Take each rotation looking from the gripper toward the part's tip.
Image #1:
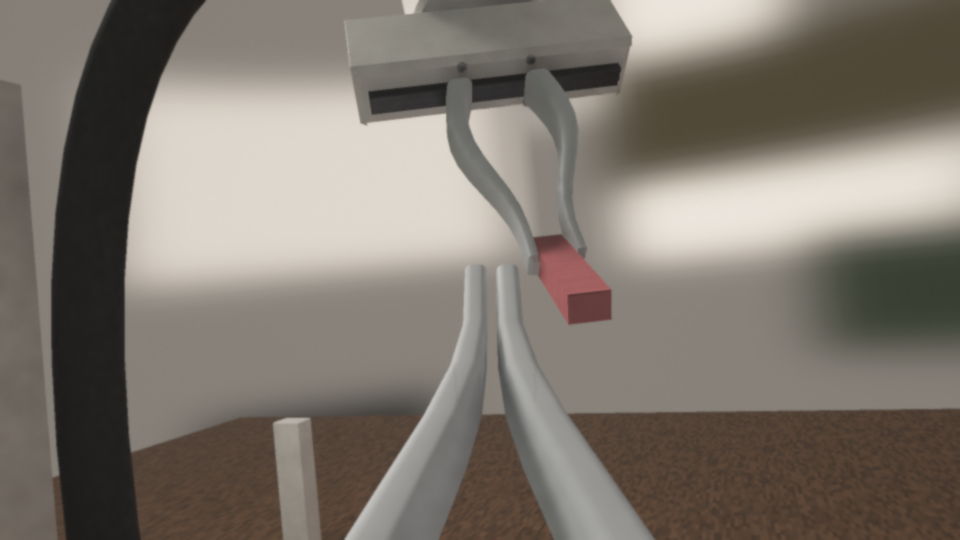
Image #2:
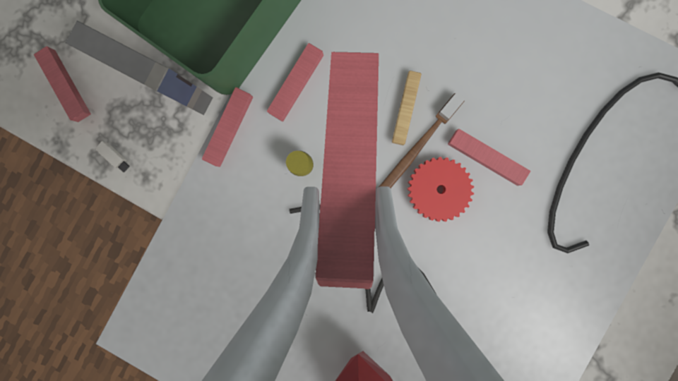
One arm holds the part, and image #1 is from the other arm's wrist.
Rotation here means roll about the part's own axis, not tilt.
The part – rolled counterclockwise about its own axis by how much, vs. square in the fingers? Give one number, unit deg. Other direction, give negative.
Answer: 1
